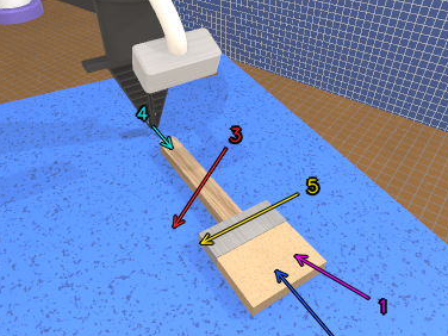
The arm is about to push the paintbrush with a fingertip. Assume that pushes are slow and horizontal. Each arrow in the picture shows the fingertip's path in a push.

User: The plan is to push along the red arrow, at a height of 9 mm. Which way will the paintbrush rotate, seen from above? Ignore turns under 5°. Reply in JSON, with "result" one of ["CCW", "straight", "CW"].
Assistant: {"result": "CCW"}
